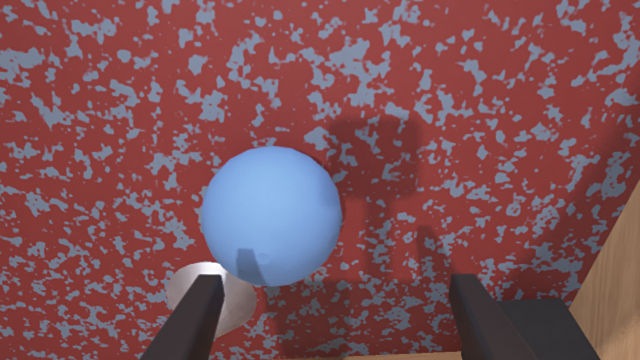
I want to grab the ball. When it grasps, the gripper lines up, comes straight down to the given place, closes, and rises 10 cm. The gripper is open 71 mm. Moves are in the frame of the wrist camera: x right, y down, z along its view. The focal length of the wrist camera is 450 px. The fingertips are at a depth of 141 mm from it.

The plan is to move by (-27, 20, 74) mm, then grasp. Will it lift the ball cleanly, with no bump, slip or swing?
No.

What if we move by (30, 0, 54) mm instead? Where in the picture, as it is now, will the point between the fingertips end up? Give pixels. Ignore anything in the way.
(399, 256)

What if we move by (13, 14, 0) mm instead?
(376, 330)

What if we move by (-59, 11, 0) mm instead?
(148, 321)
